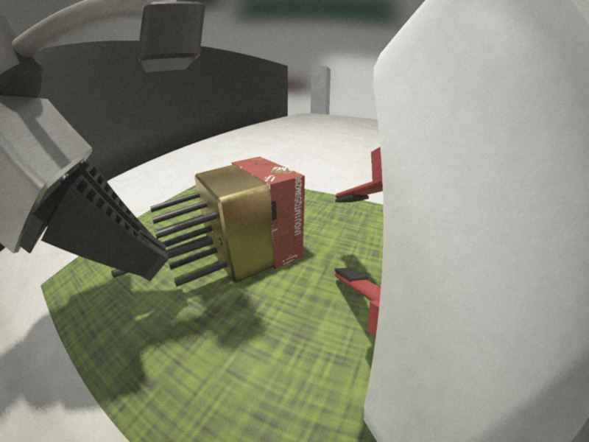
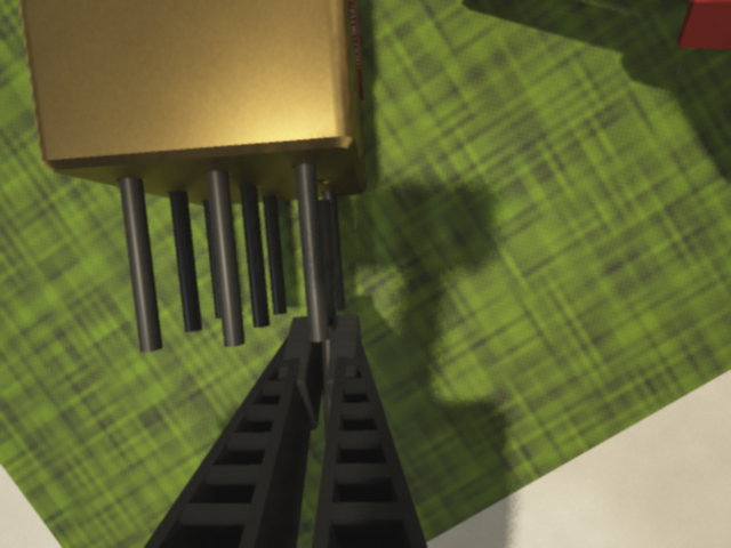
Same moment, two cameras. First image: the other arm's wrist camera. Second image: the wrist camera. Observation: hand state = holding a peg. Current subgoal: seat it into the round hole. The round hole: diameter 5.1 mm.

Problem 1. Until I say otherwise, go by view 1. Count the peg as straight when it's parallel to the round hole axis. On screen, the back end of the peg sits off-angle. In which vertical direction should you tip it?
Down
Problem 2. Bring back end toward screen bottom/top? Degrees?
Toward screen bottom, 2°
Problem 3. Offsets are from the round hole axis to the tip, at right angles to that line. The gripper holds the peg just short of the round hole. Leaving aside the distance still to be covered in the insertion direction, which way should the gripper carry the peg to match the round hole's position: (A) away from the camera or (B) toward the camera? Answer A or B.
A
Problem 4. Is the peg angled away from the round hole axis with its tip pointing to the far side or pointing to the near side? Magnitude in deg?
Near side, 1°
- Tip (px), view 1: (212, 240)
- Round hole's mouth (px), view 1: (220, 241)
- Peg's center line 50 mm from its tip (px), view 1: (138, 265)
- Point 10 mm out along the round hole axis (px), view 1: (206, 246)
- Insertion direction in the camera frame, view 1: [0.81, -0.30, 0.51]
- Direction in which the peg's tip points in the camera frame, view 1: [0.82, -0.28, 0.50]
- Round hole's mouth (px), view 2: (319, 181)
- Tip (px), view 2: (321, 200)
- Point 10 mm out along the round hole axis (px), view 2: (322, 219)
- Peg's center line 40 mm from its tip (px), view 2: (329, 350)
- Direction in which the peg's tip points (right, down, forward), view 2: [-0.04, -1.00, -0.07]
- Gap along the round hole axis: 5.4 mm
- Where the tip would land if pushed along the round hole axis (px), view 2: (319, 179)
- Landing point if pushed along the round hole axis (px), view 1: (220, 237)
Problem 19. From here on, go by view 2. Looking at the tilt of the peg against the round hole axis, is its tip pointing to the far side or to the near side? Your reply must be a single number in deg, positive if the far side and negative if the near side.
1
